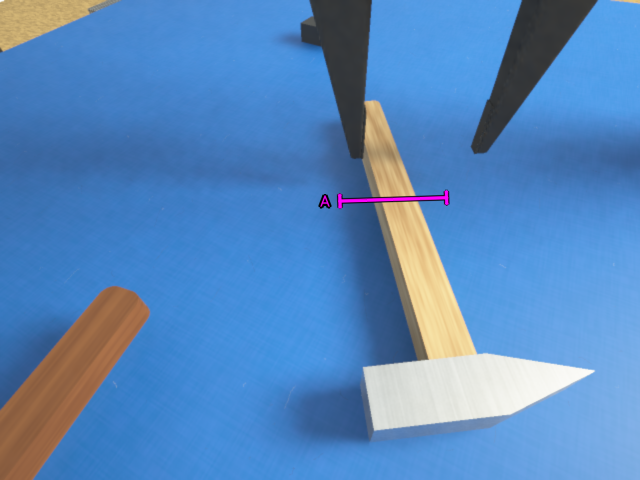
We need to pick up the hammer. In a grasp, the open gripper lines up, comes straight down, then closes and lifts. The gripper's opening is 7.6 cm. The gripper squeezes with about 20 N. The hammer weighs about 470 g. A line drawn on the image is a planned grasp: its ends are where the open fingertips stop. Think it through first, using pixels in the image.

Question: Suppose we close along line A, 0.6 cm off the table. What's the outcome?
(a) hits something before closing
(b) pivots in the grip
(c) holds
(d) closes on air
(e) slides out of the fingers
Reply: Open fingertips: (339, 201) and (446, 197)
Way in: clear.
The fingers overlap it by 1.3 cm from their tips.
Width at the pads: 2.3 cm
Once gripped, the pads press on it about 5° from head-on.
Weight: about 470 g
Center of mass: (442, 358), 11.9 cm horizontally from the middle of where it's gripped
That's more twist than the pads can resist.
Answer: b
